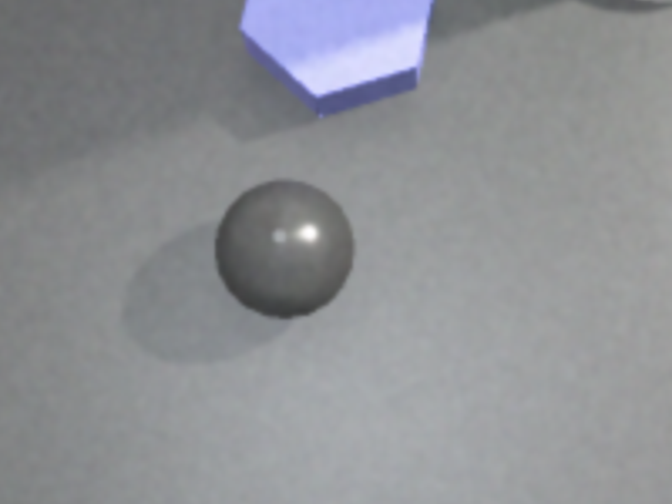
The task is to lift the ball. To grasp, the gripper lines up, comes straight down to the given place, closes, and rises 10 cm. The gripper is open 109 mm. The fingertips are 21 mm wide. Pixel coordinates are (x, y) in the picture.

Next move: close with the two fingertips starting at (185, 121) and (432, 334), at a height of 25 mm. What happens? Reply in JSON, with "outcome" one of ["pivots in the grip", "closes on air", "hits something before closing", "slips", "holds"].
{"outcome": "holds"}
